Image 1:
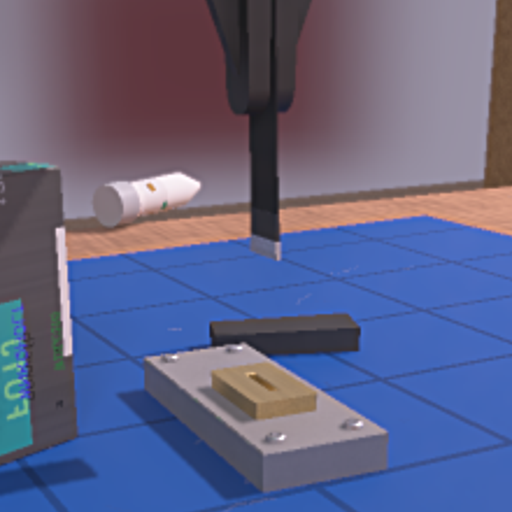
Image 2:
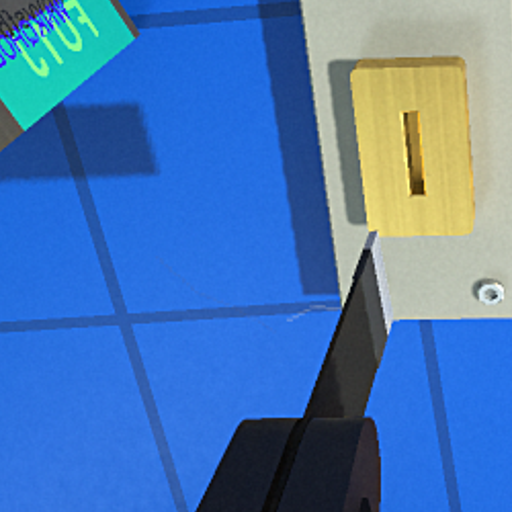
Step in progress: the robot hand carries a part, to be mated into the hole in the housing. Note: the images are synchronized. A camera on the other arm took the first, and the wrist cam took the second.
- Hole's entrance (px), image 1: (262, 381)
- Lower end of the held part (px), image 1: (265, 255)
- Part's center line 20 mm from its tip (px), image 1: (263, 163)
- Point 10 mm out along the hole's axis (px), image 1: (262, 340)
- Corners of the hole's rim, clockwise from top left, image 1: (246, 374), (254, 373), (278, 389), (270, 390)
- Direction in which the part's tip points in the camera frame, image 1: [0.05, 0.93, 0.35]
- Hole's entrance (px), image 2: (413, 154)
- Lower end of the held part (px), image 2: (381, 275)
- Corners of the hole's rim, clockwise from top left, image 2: (402, 113), (417, 112), (424, 195), (410, 195)
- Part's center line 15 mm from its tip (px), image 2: (356, 352)
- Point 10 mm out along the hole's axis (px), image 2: (404, 186)
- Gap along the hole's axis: 30.0 mm
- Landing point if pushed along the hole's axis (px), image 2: (414, 164)
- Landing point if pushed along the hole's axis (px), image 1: (265, 383)
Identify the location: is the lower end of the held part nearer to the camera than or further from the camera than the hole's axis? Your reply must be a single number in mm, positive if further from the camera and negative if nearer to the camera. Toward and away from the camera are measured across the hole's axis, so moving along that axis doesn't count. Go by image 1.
-1.4
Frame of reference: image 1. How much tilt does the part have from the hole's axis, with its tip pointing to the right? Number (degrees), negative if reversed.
1
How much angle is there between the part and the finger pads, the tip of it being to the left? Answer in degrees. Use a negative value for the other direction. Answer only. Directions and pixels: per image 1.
-1
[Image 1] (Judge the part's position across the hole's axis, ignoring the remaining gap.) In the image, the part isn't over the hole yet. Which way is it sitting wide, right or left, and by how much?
Right, 0.7 mm
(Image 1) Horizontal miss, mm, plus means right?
0.7 mm
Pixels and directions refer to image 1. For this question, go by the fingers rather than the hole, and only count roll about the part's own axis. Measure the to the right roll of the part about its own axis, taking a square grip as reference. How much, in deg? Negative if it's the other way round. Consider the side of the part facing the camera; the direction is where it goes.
4
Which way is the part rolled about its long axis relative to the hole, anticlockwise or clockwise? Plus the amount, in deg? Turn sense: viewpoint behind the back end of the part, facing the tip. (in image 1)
4° anticlockwise
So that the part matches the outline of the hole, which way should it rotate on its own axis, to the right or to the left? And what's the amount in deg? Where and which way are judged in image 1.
4° left
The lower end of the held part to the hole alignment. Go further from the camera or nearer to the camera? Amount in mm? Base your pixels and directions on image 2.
1.4 mm nearer
